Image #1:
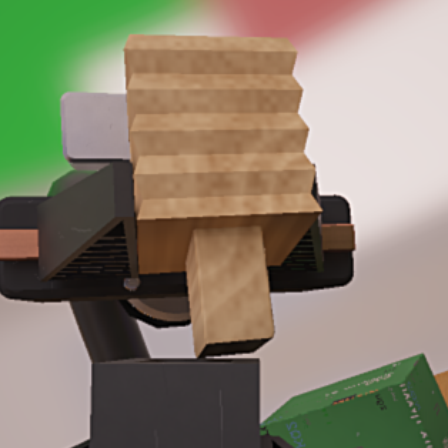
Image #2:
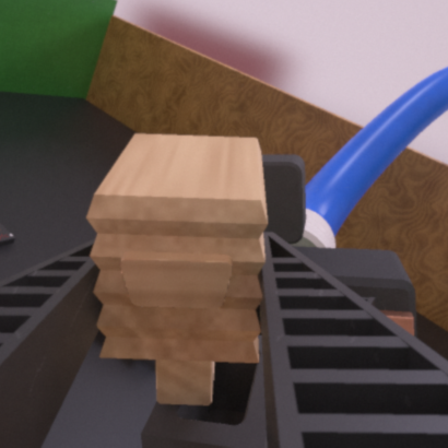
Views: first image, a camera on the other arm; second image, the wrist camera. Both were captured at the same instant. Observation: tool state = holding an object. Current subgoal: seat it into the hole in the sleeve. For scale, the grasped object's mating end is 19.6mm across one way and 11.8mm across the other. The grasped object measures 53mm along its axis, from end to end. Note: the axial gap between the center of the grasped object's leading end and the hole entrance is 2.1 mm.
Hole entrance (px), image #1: (189, 360)
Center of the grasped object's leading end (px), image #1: (232, 348)
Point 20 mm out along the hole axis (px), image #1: (190, 249)
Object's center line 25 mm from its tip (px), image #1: (217, 217)
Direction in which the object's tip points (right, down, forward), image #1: [0.12, 0.97, -0.22]
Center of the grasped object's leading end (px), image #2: (189, 367)
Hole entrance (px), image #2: (221, 379)
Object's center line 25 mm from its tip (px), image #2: (189, 280)
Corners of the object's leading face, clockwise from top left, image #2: (172, 335), (215, 336), (210, 405), (158, 403)
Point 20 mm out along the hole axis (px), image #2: (215, 301)
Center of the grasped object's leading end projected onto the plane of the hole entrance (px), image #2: (190, 375)
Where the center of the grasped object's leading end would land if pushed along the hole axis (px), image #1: (232, 360)
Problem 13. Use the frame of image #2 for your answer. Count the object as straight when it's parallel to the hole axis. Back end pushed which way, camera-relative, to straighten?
Away from the camera.
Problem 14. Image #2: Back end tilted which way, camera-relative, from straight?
Toward the camera.
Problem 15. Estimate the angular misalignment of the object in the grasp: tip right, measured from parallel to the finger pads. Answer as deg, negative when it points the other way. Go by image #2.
-2
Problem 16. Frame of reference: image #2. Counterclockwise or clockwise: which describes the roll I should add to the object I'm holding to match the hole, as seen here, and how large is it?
Clockwise, 11°.
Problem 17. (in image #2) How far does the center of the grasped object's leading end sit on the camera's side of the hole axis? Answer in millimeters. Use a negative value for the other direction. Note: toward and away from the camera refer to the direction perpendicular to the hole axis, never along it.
-2.8
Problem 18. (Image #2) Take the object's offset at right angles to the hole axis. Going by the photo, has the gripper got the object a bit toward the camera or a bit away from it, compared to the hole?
A bit away from the camera, 2.8 mm.
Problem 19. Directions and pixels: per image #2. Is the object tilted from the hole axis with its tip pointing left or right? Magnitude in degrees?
4° left
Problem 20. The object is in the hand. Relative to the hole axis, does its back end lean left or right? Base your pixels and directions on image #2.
Right
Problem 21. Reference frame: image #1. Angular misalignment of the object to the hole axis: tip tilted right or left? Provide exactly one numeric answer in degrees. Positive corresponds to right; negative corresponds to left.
+6
